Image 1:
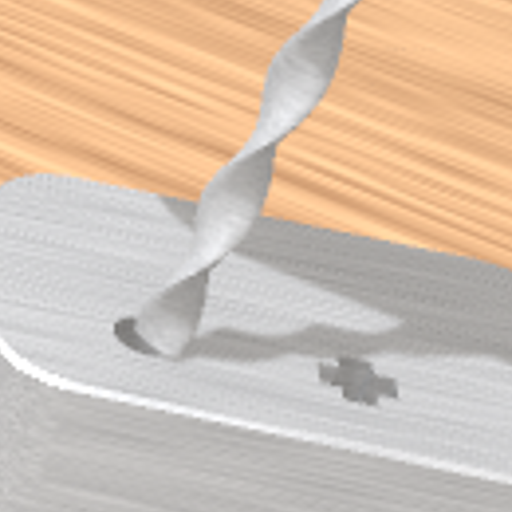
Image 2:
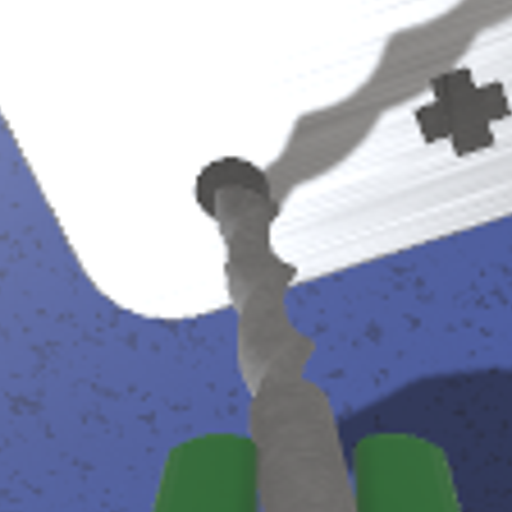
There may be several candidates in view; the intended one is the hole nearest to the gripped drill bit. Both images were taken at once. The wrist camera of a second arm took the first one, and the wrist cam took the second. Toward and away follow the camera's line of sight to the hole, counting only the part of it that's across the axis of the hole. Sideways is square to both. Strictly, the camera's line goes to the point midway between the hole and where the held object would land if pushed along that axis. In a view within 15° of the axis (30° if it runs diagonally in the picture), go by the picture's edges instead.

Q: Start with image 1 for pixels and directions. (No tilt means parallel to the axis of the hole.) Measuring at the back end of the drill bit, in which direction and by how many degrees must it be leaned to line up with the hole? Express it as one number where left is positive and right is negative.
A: +7°

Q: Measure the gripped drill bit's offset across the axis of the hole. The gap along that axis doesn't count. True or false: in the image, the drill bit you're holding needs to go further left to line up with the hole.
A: True

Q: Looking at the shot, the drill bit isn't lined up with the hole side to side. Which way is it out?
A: Right

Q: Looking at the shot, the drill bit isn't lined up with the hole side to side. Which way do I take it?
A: Left

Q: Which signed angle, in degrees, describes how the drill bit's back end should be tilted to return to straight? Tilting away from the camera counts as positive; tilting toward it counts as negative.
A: -9°

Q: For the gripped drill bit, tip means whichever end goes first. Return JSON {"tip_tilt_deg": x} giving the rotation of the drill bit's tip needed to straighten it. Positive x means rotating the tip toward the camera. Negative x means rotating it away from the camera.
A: {"tip_tilt_deg": -9}

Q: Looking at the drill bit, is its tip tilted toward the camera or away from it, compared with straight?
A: toward

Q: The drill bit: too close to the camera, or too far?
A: Too close
